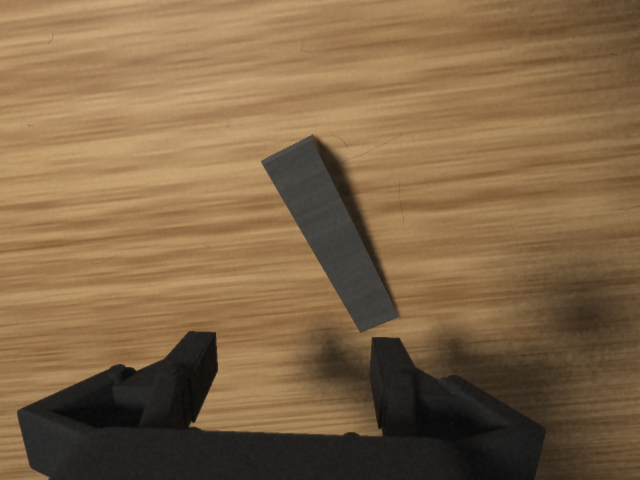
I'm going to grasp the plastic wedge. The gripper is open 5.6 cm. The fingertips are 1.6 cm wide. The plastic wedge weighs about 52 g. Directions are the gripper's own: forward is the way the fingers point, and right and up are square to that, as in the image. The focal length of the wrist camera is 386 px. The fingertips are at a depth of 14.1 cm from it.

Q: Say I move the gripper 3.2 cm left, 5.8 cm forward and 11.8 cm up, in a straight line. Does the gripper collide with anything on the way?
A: No
